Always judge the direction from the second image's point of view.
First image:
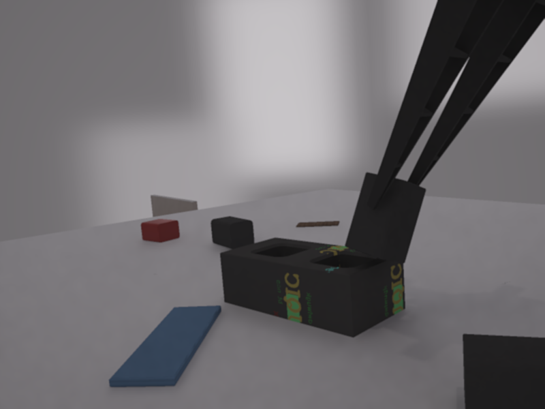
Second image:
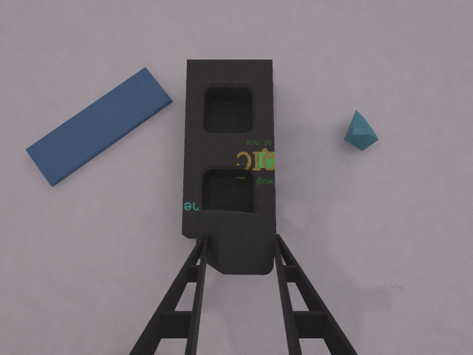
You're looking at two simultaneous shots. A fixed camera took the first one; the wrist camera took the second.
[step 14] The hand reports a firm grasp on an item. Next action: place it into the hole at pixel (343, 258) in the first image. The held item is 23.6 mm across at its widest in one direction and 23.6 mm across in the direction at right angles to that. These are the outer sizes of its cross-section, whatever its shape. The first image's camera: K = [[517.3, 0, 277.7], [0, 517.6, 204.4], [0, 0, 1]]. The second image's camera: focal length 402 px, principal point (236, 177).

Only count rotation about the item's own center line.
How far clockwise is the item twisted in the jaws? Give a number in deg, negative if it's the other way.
4

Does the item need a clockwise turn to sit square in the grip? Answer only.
no
